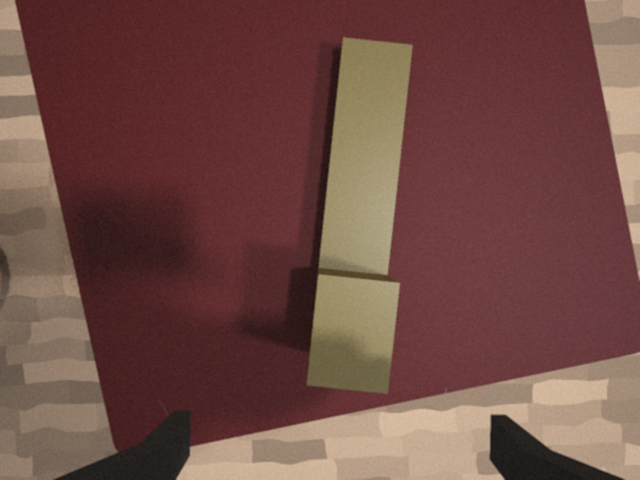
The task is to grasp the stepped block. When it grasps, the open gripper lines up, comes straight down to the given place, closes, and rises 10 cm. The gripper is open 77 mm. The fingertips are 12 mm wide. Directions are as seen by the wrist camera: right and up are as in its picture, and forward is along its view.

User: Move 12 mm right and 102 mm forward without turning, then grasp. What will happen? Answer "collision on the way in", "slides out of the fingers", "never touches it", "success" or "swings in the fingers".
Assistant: success

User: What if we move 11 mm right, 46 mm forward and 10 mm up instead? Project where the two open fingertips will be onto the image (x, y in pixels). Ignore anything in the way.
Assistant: (259, 349) and (470, 352)
